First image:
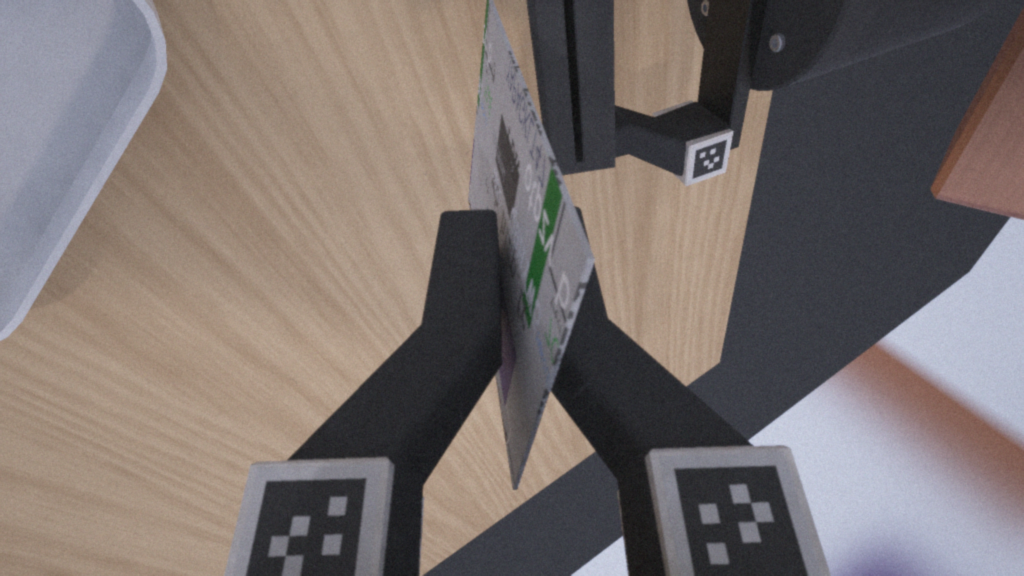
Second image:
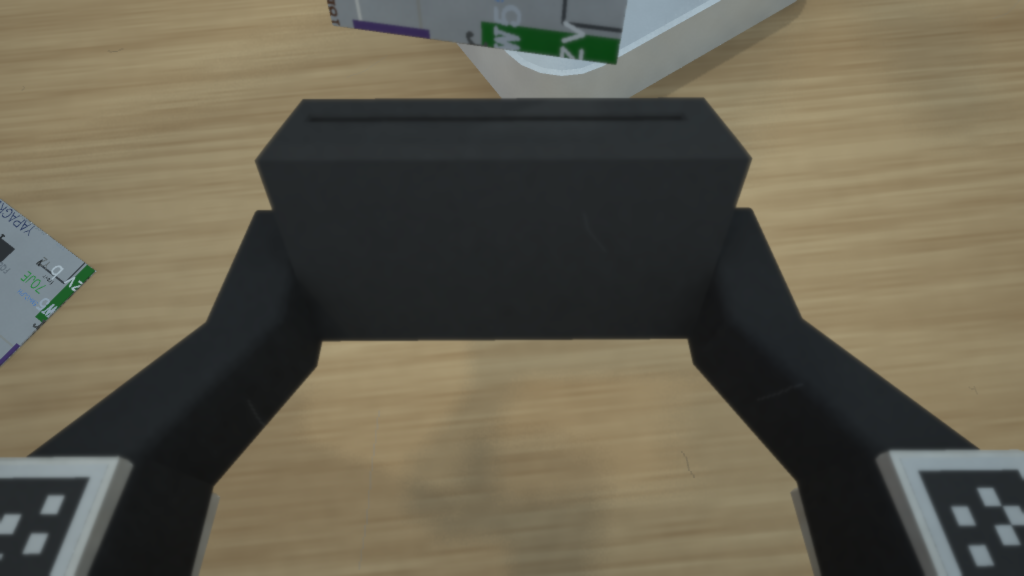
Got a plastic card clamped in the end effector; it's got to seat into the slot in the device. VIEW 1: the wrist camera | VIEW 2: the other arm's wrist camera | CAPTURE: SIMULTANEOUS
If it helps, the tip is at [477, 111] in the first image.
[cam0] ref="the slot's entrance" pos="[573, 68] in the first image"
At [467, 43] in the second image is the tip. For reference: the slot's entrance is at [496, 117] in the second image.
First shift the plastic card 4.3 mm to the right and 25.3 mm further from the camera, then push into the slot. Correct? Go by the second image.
Not yet. That move goes the wrong way. Tilt the plastic card's rear end 6.9 degrees further from the camera, pivoting on its tip. Roll it 17.1 degrees anticlockwise, as seen from its rear end. Move the plastic card 4.3 mm to the right and 25.3 mm nearer to the camera. Then push it straight in.

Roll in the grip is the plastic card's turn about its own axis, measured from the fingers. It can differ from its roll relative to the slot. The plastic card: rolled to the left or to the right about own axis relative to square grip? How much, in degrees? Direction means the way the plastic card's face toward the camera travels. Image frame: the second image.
9.4 degrees left
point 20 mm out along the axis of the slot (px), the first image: [583, 108]
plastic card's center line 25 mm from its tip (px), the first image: [489, 165]
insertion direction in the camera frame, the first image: [-0.03, -0.73, 0.68]
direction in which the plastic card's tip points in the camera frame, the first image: [-0.15, -0.71, 0.69]
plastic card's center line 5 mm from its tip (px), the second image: [466, 14]
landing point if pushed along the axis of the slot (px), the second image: [468, 62]
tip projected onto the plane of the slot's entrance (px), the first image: [477, 105]
